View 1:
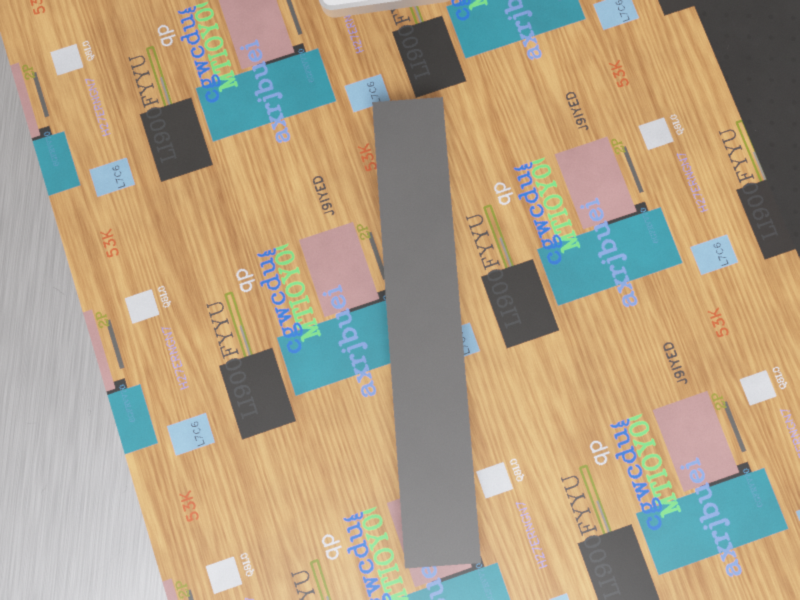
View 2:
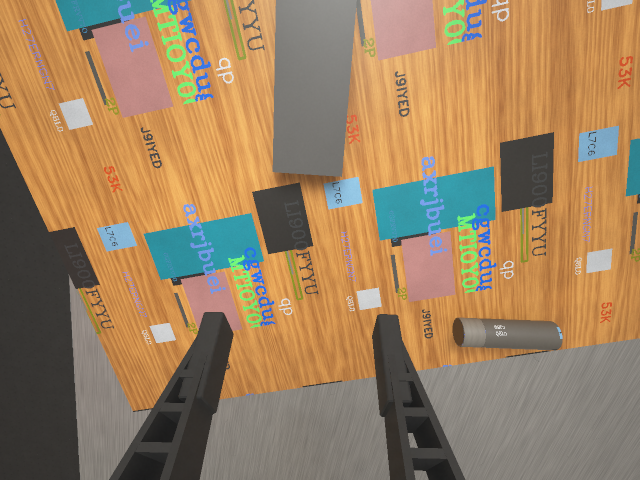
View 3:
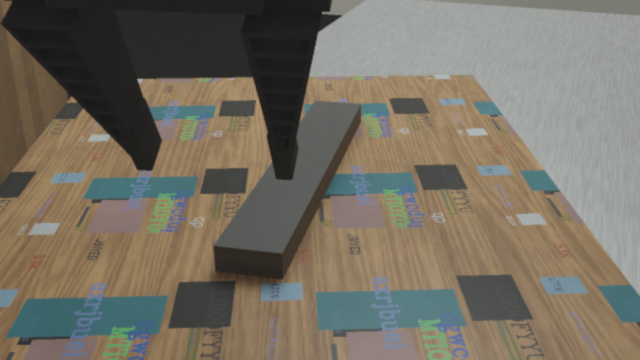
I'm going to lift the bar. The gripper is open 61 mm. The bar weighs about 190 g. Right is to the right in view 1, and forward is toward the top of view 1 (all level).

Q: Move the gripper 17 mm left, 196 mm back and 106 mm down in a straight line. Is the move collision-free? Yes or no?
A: No
